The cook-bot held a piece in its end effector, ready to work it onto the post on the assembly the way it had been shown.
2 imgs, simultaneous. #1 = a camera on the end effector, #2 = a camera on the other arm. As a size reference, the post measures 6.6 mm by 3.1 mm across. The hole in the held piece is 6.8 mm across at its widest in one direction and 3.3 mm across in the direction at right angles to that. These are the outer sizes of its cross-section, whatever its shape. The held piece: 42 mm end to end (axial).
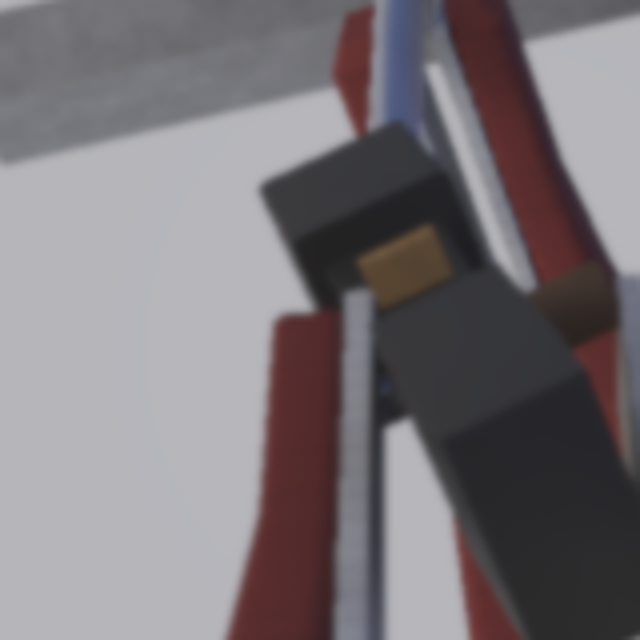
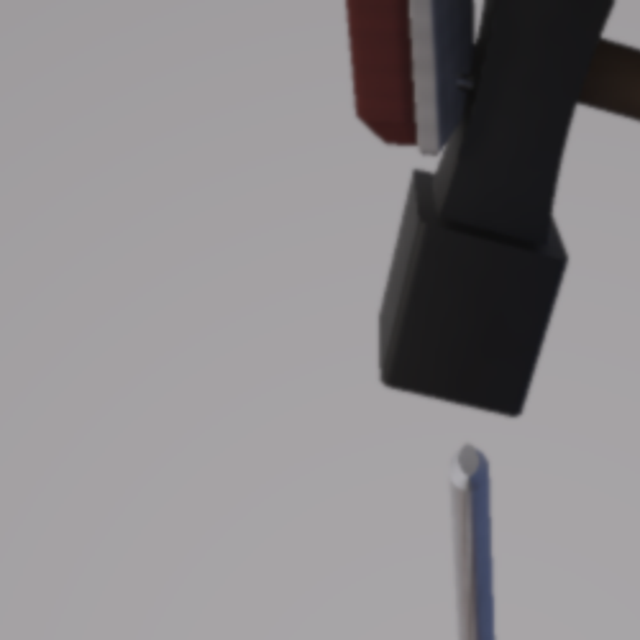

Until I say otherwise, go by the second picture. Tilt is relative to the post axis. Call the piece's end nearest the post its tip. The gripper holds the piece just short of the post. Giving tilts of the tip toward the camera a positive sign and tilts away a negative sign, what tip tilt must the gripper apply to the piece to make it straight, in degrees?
-6°
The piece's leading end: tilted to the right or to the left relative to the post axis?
left
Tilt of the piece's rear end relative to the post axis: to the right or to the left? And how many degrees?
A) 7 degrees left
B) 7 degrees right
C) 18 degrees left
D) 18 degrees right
D
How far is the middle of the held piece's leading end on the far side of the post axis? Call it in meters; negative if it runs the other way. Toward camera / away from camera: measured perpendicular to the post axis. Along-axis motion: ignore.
0.001
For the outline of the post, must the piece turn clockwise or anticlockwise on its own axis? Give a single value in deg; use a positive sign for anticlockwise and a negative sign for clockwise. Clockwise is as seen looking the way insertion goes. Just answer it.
-1
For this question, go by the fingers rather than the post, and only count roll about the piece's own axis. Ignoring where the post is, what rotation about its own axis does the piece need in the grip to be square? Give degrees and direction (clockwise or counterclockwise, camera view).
18° clockwise
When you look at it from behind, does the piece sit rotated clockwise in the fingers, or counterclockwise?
counterclockwise
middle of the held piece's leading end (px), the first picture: [369, 241]
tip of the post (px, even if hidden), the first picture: [393, 188]
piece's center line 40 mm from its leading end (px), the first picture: [555, 514]
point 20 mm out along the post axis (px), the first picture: [387, 357]
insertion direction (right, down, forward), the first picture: [-0.01, -0.55, 0.83]
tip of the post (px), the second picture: [468, 459]
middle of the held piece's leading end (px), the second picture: [446, 368]
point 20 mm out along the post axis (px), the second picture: [456, 188]
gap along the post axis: 0.007 m
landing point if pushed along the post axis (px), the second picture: [451, 456]
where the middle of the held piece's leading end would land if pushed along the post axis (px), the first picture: [372, 186]
